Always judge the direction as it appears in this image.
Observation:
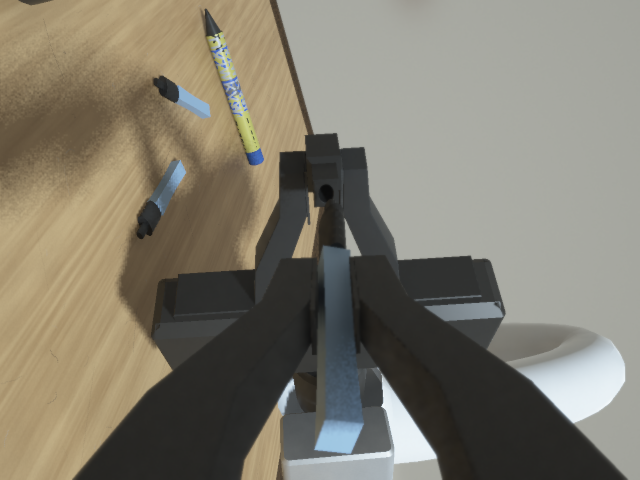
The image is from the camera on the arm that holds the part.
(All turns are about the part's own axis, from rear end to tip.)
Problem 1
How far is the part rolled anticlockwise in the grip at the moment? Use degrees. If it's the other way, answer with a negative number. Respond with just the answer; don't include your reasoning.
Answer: -14
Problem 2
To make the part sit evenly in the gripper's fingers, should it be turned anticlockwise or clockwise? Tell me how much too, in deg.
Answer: 14 deg anticlockwise
